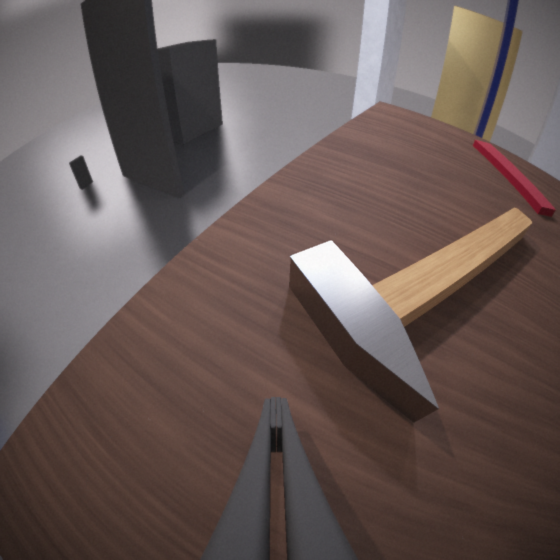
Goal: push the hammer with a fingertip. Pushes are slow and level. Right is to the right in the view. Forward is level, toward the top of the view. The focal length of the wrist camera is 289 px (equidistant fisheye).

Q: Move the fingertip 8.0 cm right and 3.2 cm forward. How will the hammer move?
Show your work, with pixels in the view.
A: The push goes from [275, 408] to [419, 343].
In the view, it goes mostly right.
The center of mass is at [372, 307].
The push's line passes below the center of mass.
Pushing right, below the center of mass, turns it counterclockwise.
Answer: It slides, and turns counterclockwise by about 35° (seen from above).
